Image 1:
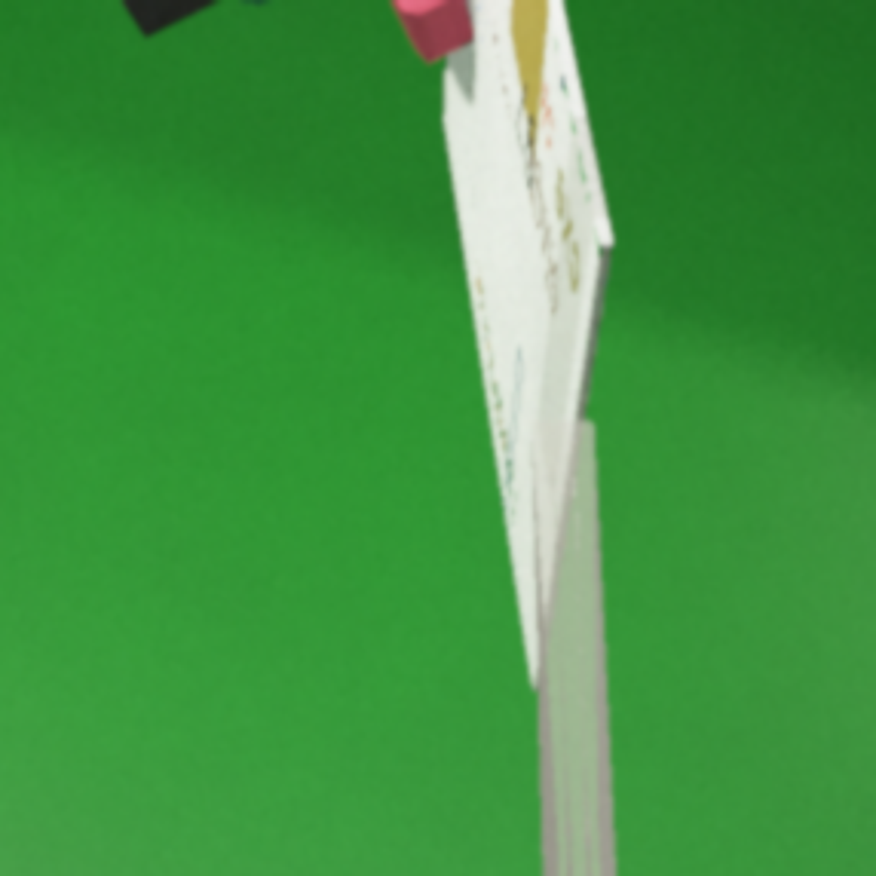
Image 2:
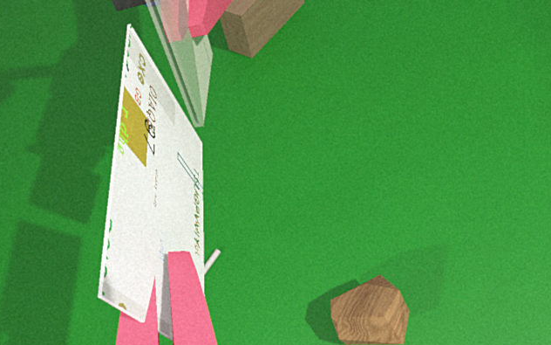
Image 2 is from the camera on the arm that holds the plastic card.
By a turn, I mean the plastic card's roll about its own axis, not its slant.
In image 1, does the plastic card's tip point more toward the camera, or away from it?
Toward
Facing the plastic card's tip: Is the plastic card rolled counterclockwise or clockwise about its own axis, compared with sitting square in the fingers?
Clockwise
